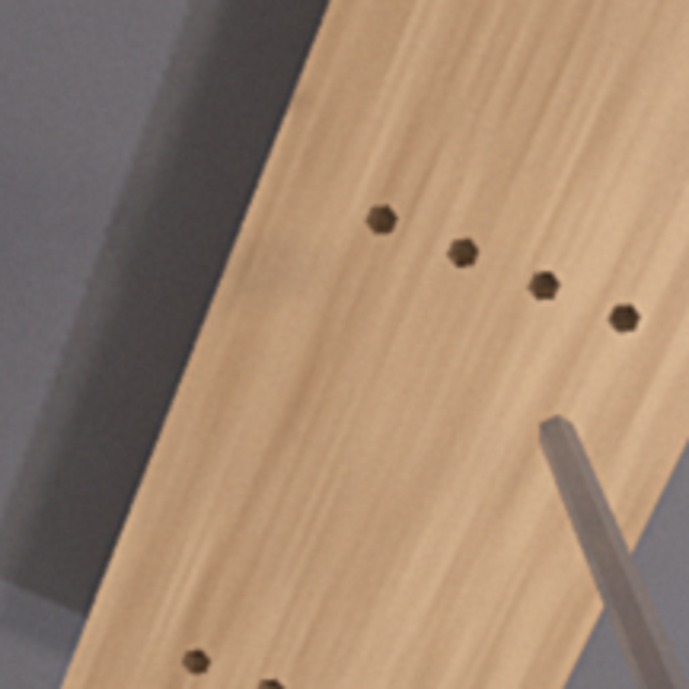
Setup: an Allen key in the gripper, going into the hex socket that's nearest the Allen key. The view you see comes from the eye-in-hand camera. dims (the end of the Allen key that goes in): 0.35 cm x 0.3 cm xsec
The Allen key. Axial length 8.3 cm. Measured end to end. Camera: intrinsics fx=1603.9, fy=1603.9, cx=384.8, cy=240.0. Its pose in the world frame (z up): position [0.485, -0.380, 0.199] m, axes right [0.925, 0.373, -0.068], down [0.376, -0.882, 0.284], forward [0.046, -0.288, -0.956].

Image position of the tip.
(555, 430)

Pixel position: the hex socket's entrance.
(544, 285)

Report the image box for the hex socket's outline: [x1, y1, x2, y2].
[527, 271, 560, 300]

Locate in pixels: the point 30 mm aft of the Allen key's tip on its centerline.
(634, 619)

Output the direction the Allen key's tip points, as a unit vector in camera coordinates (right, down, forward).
[-0.10, -0.36, 0.93]

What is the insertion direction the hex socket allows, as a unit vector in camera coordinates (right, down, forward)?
[0.07, -0.28, 0.96]

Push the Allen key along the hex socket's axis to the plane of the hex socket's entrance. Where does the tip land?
(543, 286)

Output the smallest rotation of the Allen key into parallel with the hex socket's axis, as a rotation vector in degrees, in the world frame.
[-1, -10, 0]

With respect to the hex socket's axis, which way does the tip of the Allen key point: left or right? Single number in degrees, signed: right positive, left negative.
-9

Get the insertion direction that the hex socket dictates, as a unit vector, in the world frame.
[0.00, 0.00, -1.00]

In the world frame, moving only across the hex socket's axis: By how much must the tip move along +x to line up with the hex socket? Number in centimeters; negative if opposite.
0.01

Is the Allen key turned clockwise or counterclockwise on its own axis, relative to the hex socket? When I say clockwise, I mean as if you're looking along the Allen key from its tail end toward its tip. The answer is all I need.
counterclockwise

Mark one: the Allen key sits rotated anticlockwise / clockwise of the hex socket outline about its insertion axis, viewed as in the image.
anticlockwise

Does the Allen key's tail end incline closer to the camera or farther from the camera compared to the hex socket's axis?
farther

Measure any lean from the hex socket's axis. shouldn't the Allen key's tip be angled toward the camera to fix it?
no
